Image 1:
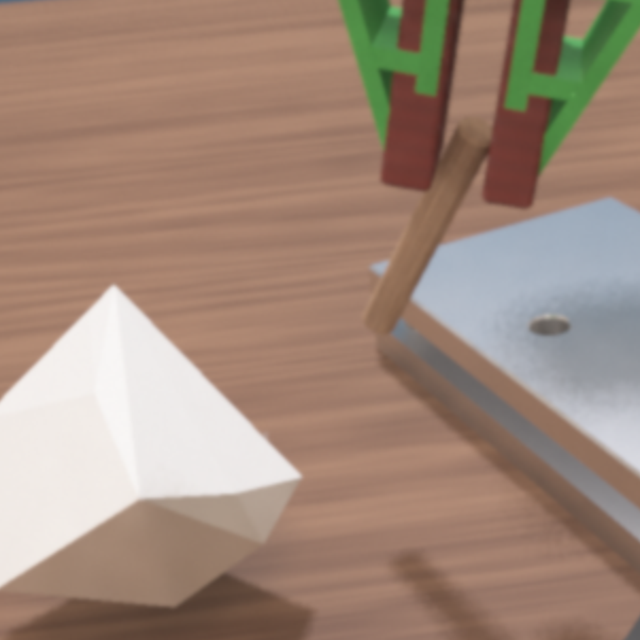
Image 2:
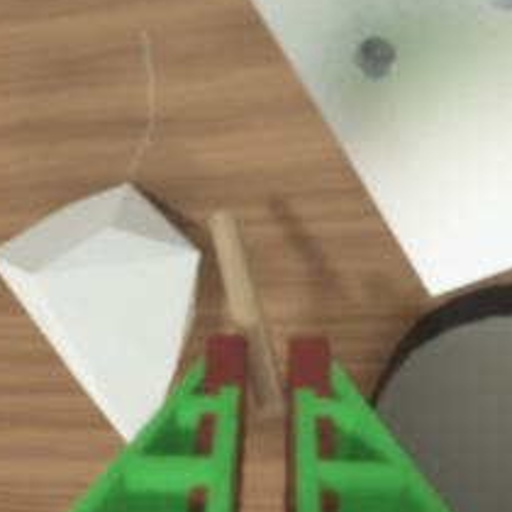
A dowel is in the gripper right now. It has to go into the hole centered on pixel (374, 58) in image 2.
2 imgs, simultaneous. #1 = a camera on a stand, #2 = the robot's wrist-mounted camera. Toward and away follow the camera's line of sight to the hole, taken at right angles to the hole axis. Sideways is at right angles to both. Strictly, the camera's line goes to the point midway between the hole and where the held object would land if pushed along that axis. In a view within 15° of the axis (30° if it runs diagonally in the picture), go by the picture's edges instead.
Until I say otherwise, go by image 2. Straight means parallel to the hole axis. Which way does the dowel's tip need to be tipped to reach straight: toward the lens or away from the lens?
Away from the lens, by 11°.
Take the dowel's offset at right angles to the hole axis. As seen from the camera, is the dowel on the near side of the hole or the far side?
far
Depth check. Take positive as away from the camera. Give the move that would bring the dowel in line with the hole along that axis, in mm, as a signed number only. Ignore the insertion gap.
-28.2
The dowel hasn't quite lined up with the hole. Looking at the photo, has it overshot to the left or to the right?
It has overshot to the left.
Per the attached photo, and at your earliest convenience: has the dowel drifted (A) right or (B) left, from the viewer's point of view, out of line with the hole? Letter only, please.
B
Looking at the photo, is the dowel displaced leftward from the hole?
Yes
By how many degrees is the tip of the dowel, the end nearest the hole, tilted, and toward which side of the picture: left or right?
32° to the left
